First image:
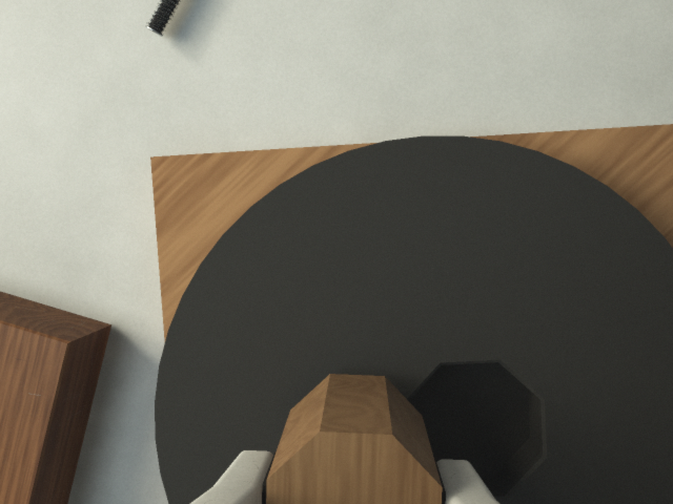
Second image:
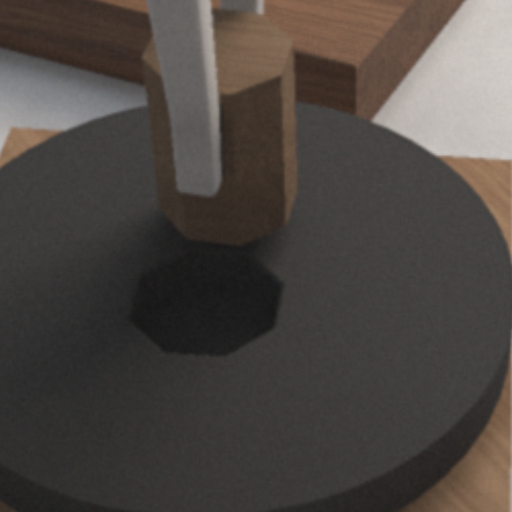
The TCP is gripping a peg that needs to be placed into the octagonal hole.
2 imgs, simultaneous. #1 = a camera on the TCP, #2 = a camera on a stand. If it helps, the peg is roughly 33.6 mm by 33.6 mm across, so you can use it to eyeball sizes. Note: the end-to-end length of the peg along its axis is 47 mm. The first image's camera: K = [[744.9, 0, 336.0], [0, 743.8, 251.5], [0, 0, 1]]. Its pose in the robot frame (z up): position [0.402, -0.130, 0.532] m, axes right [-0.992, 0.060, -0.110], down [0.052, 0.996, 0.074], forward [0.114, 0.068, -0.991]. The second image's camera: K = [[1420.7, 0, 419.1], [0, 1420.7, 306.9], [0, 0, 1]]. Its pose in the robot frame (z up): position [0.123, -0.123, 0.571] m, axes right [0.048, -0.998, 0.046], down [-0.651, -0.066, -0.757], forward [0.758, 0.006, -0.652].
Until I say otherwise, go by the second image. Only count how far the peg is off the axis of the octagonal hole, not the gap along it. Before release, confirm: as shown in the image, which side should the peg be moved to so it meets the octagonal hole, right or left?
Left
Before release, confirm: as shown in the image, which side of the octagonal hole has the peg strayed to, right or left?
Right
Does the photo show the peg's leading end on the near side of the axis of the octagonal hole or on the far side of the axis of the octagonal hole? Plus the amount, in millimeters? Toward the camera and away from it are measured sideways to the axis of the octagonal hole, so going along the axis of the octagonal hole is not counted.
Far side, 30.1 mm
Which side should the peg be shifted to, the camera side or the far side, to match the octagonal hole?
The camera side, 30.1 mm.
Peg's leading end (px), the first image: x=355, y=439
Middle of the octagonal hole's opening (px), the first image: x=473, y=431
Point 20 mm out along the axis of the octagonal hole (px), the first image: x=486, y=458
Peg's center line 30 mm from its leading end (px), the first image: x=353, y=484
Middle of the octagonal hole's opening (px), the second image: x=205, y=300
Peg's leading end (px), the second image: x=228, y=199
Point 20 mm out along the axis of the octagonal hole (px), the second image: x=200, y=241
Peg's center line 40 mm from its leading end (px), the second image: x=220, y=74
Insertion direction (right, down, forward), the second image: [-0.04, 0.71, 0.71]
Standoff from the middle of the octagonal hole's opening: 6.5 mm
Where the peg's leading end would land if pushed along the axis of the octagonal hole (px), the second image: x=230, y=218
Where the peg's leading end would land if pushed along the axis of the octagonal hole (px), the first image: x=355, y=431
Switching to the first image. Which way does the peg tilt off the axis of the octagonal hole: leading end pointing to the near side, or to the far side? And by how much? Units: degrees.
0°
